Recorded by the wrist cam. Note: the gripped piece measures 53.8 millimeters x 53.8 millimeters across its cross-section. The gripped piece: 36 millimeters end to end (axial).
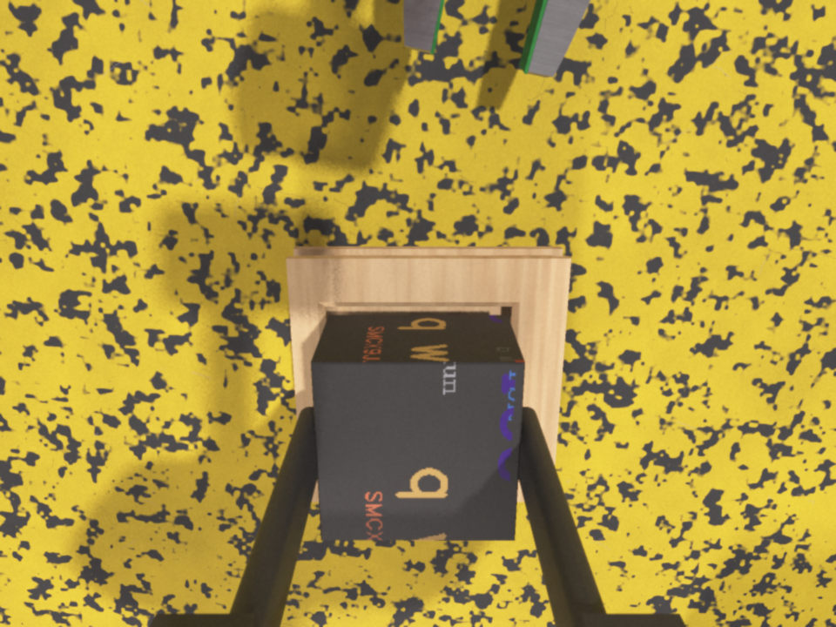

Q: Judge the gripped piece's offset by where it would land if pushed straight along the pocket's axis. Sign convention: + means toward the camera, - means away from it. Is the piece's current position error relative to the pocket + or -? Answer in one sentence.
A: The error is +.
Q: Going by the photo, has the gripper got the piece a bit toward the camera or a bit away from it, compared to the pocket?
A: A bit toward the camera, 1.7 mm.
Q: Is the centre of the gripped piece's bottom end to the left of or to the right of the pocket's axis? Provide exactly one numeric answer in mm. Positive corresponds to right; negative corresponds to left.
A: -0.2
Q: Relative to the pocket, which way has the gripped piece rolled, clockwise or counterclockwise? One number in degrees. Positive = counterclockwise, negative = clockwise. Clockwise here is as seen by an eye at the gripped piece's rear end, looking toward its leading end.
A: 0
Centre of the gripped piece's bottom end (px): (418, 394)
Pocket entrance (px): (418, 393)
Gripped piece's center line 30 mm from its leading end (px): (417, 444)
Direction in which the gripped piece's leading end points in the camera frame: [0.00, -0.33, 0.94]
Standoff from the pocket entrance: 4.7 mm
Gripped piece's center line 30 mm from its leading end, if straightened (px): (418, 444)
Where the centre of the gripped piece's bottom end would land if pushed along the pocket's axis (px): (418, 388)
